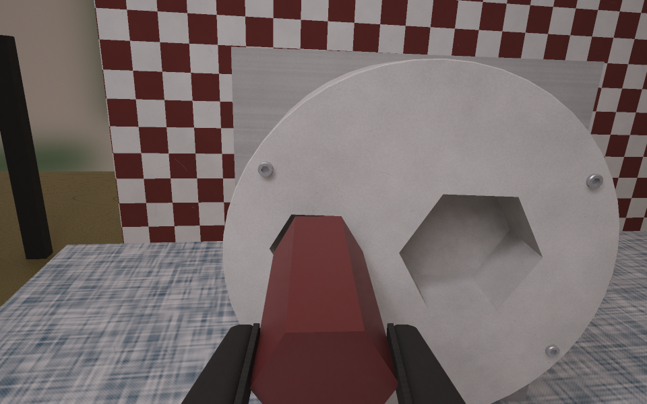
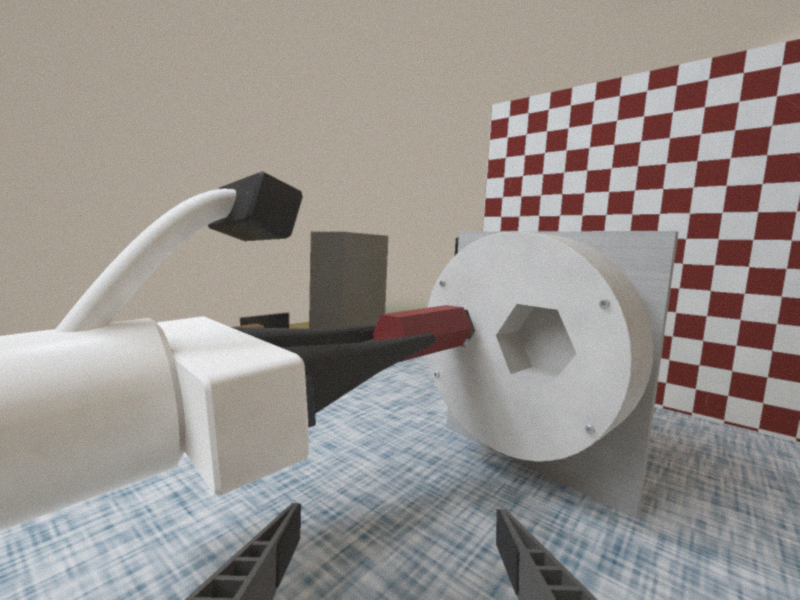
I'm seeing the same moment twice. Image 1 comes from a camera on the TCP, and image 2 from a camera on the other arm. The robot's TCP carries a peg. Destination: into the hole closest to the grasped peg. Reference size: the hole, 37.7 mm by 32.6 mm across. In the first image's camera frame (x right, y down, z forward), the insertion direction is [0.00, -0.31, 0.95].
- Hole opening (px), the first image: [312, 250]
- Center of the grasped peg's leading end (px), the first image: [318, 252]
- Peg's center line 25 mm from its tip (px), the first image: [319, 283]
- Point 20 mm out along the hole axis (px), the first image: [310, 271]
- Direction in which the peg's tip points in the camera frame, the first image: [-0.03, -0.33, 0.94]
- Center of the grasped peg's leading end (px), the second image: [454, 324]
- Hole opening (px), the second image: [457, 326]
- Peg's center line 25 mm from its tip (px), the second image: [434, 328]
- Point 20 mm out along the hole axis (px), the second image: [442, 329]
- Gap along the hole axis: 8.6 mm
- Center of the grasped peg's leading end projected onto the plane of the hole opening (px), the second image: [460, 323]
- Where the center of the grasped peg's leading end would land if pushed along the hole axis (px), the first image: [318, 243]
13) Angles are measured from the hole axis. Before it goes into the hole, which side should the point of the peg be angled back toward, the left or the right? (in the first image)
It should be angled back toward the right.
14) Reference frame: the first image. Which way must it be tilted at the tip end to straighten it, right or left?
right
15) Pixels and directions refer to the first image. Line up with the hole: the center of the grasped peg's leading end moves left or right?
Left
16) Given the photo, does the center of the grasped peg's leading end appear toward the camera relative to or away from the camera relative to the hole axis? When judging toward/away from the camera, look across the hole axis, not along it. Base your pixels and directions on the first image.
Toward
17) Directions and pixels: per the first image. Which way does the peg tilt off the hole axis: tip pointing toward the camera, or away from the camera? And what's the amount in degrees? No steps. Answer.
1° toward
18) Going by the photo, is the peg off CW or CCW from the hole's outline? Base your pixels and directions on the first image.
It's off 2° CCW.
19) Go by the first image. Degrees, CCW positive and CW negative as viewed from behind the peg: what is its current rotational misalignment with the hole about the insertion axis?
2°
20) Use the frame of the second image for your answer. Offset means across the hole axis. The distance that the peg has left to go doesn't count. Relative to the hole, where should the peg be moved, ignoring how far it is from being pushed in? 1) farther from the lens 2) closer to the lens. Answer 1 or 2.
1
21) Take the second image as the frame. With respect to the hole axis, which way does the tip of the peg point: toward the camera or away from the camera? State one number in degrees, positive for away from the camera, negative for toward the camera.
1
